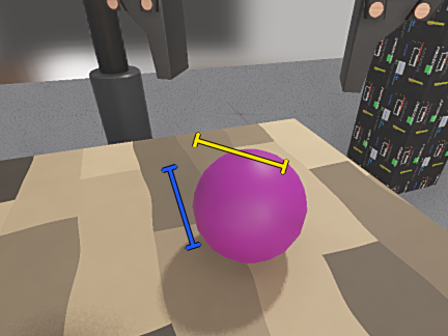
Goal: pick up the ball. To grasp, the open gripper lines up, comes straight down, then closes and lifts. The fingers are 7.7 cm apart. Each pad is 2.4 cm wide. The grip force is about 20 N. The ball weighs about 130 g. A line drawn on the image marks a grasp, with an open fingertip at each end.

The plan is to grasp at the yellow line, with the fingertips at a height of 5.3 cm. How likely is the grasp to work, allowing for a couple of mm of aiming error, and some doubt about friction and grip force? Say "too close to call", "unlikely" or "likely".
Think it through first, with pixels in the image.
Open fingertips: [196, 140] and [284, 166]
Way in: a finger hits the ball at [279, 156].
Answer: unlikely
